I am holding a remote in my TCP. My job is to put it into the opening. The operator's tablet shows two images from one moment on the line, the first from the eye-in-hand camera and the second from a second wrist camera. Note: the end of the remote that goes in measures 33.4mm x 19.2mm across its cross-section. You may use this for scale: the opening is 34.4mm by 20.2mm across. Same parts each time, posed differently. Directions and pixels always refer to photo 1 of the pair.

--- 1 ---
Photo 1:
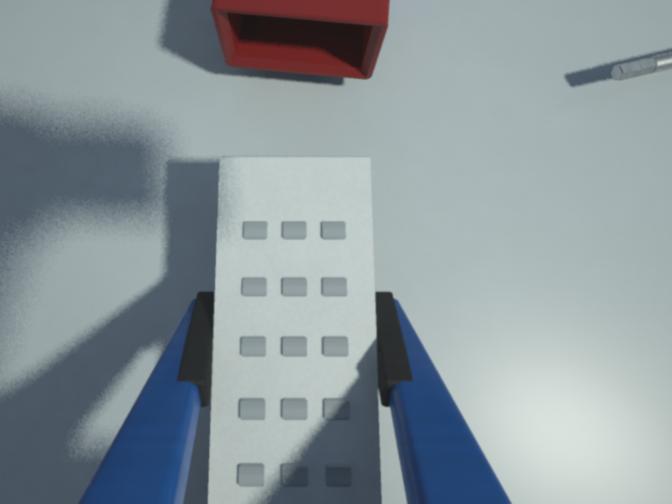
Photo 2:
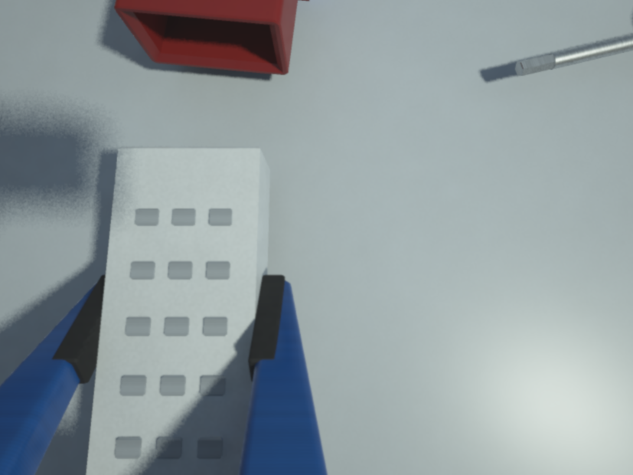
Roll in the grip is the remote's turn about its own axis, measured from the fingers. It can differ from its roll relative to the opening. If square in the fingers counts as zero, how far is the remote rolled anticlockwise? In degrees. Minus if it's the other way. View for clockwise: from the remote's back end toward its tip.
0

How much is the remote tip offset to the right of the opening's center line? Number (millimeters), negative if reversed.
+2.4

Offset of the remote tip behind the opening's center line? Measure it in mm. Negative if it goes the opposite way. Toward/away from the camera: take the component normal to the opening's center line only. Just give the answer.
+1.5
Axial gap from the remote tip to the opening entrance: 31.1 mm

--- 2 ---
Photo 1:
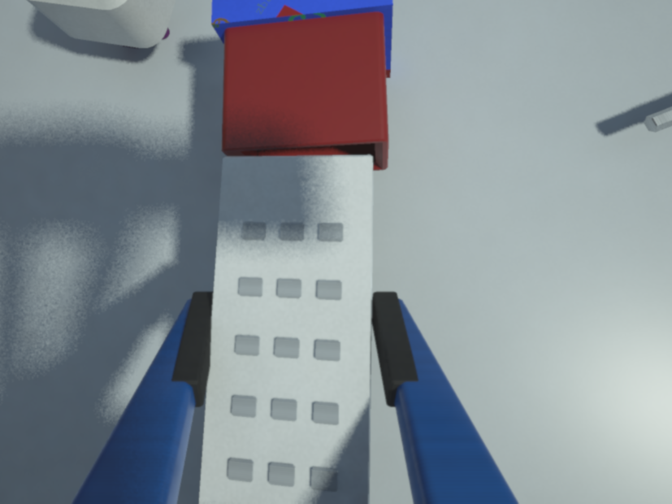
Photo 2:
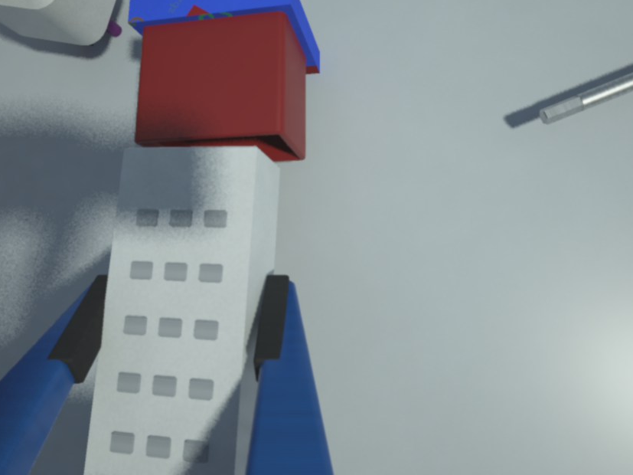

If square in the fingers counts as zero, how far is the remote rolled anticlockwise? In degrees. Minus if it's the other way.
+10

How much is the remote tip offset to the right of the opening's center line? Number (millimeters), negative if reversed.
-1.8

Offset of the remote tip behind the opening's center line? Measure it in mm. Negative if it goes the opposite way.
-11.4
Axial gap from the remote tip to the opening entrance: 4.8 mm

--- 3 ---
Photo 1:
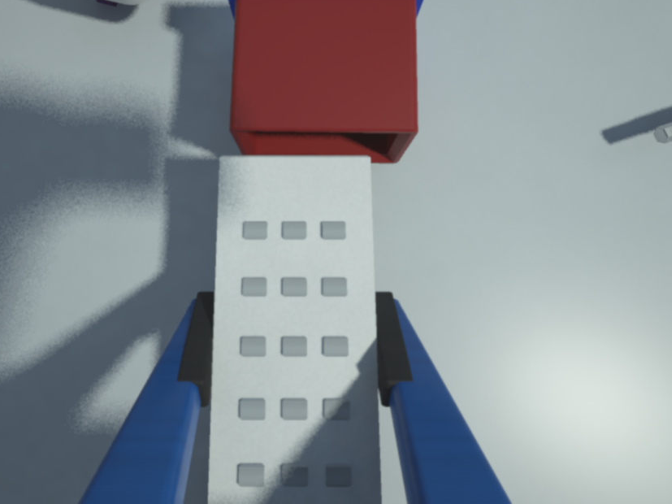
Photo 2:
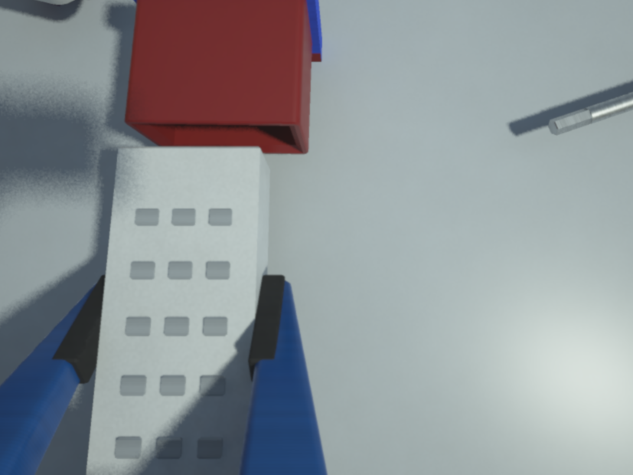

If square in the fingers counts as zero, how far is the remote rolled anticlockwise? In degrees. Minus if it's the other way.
0

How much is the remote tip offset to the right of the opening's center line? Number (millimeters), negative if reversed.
-6.4

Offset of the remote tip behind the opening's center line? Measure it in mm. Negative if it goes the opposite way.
+1.3
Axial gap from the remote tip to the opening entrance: 4.5 mm

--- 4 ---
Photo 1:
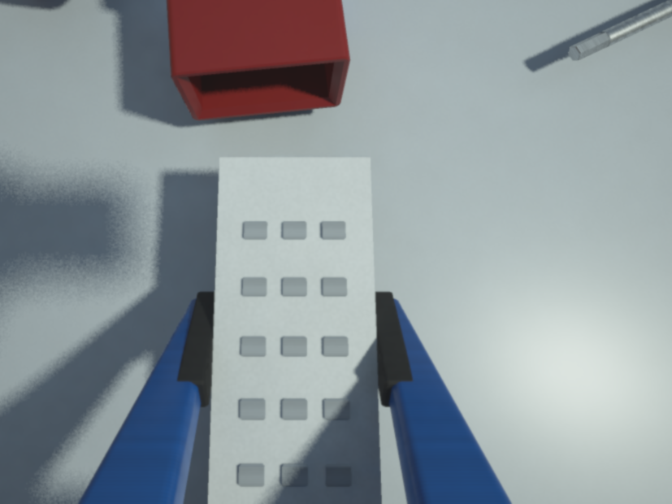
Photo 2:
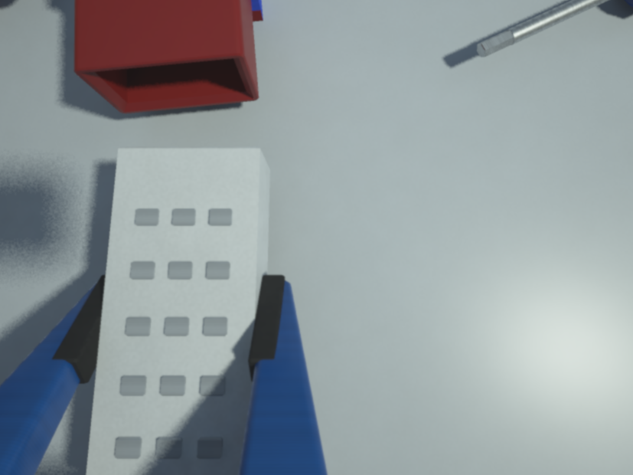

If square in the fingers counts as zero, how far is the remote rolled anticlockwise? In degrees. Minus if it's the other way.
0

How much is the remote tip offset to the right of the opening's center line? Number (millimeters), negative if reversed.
+5.6

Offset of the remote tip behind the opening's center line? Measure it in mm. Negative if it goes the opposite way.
-0.1
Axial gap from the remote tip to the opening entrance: 20.2 mm
